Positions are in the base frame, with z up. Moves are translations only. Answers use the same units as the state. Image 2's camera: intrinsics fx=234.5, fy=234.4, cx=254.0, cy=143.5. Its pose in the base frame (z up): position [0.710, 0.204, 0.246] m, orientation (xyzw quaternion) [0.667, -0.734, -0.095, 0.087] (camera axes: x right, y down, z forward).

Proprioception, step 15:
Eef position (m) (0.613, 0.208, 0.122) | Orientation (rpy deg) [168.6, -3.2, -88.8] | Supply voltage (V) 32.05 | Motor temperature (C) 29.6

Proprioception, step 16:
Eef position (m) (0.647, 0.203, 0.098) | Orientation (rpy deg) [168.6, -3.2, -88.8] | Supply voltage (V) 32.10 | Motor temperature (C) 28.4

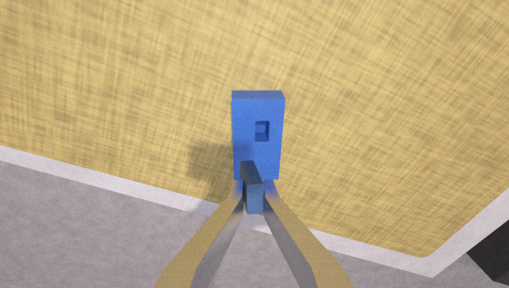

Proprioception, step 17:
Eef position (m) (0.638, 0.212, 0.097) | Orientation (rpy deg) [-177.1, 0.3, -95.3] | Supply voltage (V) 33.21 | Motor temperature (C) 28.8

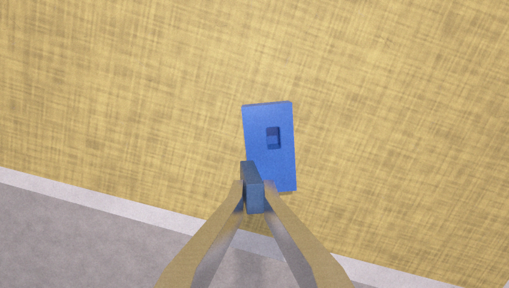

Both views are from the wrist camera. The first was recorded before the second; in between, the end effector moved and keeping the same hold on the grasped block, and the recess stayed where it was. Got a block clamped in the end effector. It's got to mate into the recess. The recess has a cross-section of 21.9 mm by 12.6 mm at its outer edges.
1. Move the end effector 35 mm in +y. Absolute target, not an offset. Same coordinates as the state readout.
(0.638, 0.247, 0.097)
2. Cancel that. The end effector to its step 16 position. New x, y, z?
(0.647, 0.203, 0.098)
